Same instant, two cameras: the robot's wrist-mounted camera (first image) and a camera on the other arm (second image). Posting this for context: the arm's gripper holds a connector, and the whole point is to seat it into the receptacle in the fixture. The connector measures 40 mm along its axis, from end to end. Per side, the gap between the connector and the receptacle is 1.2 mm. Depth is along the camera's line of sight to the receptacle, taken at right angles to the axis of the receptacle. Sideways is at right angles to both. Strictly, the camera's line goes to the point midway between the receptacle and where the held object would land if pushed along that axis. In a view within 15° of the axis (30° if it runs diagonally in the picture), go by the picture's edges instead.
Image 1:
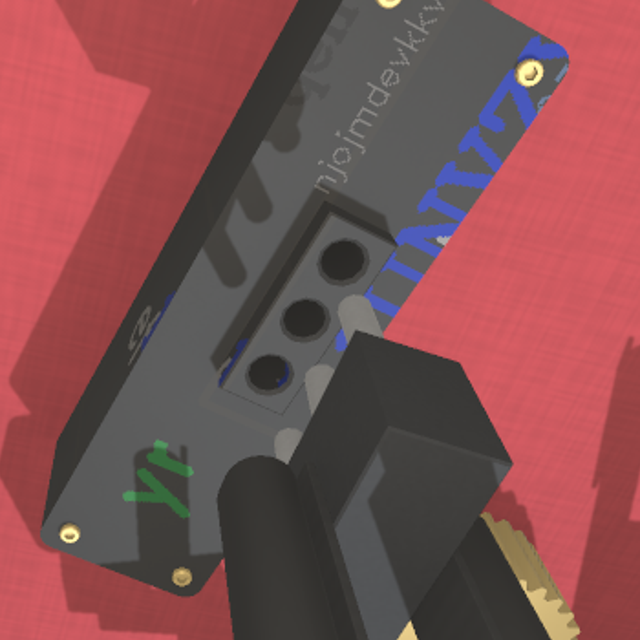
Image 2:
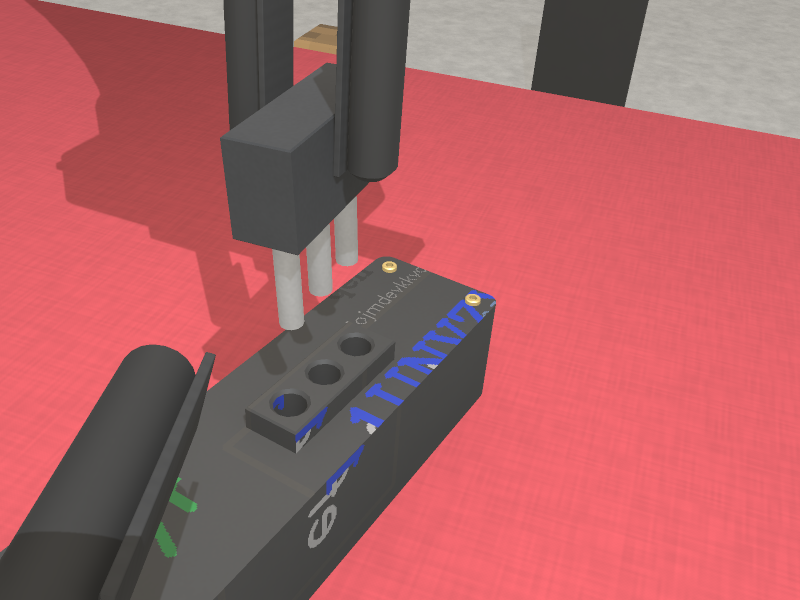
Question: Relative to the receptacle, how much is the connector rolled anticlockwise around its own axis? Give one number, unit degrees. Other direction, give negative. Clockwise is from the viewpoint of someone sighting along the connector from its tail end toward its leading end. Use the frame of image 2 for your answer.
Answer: 9
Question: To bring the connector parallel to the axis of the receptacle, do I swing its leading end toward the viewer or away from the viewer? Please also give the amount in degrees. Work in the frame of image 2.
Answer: Toward, 1°
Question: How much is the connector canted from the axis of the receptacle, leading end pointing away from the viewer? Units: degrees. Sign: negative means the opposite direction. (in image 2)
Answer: 1
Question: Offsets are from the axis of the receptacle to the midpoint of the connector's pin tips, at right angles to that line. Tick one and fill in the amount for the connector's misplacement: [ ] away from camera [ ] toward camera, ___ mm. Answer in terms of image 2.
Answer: Away from camera, 1.2 mm
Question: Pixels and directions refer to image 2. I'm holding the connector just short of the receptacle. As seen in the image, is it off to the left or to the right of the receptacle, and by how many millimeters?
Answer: To the left, 0.9 mm
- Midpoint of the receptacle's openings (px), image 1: (305, 320)
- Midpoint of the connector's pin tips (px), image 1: (320, 378)
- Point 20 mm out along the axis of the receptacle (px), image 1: (326, 381)
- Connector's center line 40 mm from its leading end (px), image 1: (369, 579)
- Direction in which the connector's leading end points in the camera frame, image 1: [0.06, -0.46, 0.89]
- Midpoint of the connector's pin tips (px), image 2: (320, 289)
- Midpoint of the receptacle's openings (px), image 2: (324, 371)
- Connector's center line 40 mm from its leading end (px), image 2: (310, 103)
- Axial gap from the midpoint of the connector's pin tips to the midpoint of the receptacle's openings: 20.8 mm
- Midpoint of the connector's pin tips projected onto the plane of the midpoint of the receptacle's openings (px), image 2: (320, 368)
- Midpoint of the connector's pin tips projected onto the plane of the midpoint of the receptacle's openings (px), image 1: (299, 314)
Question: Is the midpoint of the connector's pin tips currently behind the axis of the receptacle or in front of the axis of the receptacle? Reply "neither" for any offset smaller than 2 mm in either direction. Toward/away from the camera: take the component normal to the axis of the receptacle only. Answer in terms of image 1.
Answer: neither
